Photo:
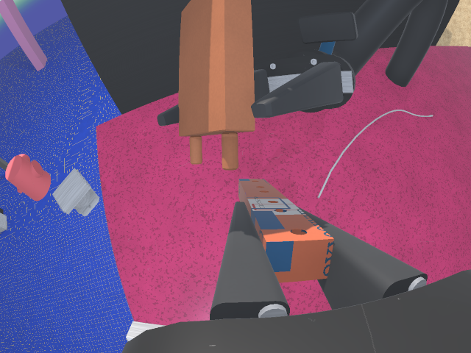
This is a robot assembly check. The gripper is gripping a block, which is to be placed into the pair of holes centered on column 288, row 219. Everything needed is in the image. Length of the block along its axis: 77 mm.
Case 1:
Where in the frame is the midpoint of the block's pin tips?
[210, 166]

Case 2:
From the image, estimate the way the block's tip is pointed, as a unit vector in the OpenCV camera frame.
[0.02, 0.99, 0.14]

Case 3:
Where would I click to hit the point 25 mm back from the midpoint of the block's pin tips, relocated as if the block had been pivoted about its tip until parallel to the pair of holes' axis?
[212, 102]

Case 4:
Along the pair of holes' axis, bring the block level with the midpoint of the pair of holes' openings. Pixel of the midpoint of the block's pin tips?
[210, 219]

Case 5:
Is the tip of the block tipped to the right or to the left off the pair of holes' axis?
right

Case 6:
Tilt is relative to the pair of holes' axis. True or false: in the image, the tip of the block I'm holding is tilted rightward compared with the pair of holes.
True

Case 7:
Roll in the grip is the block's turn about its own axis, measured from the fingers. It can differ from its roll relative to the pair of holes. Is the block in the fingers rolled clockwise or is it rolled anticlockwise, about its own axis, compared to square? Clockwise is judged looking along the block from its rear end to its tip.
clockwise

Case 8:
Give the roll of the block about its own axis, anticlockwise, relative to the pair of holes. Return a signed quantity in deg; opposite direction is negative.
30

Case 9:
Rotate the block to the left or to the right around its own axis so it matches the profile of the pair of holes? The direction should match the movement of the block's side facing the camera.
left

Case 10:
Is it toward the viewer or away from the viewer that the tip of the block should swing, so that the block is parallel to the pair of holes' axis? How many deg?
toward, 1°

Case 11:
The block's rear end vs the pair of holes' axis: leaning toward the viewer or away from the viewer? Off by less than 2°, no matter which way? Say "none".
none
